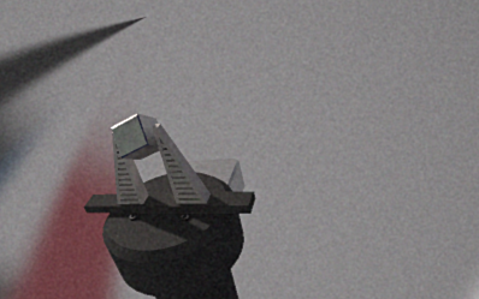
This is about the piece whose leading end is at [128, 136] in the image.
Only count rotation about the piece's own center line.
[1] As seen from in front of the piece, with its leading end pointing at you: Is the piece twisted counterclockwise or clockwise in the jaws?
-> Counterclockwise
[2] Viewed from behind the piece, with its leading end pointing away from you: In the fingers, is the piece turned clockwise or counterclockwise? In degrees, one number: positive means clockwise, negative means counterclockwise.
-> 19
